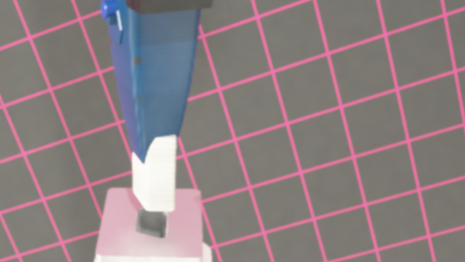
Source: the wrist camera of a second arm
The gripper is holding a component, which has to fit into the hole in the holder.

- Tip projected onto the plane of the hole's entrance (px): (151,220)
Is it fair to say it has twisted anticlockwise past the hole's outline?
Yes
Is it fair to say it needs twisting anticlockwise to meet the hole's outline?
No
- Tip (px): (151,199)
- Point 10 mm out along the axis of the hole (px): (151,130)
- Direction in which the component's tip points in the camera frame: [0.01, 0.84, 0.54]
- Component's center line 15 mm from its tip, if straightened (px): (152,54)
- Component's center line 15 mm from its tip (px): (151,54)
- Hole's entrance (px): (151,220)
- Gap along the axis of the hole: 2 mm
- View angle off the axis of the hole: 59.7 degrees
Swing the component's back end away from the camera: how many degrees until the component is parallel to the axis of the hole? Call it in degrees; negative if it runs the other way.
0.7
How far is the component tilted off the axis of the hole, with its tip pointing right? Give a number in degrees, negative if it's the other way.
0.0
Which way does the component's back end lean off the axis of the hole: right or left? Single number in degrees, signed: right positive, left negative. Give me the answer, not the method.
0.0
